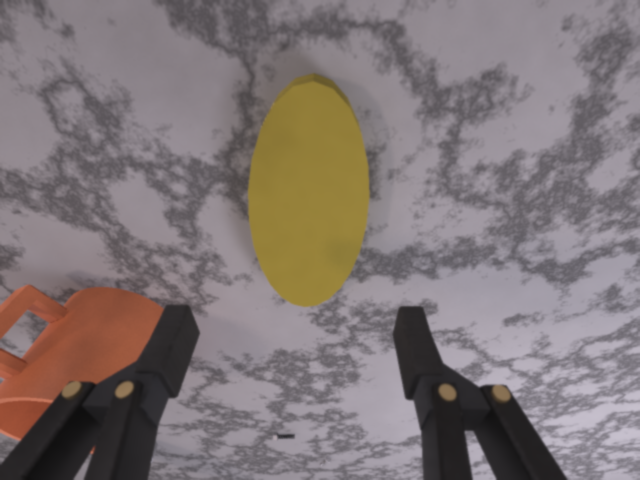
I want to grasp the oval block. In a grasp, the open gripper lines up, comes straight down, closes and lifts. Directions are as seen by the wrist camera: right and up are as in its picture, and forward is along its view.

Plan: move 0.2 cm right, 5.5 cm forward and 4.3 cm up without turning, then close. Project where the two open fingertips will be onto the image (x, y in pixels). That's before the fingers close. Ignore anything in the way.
[237, 216] and [375, 217]

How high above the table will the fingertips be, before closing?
0.6 cm

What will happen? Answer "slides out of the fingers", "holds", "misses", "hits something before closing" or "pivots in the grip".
holds
